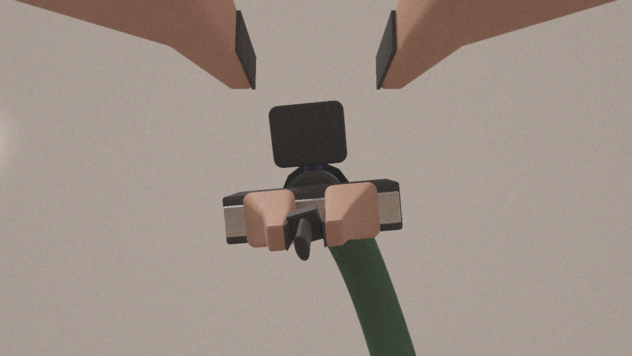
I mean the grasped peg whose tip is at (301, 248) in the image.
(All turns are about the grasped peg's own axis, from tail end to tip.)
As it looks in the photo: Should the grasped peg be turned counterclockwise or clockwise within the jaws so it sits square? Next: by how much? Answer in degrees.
Clockwise, 11.1°
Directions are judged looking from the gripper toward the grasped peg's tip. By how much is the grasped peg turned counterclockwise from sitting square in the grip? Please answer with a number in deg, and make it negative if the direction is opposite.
-11.1
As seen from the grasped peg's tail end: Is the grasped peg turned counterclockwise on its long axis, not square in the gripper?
No
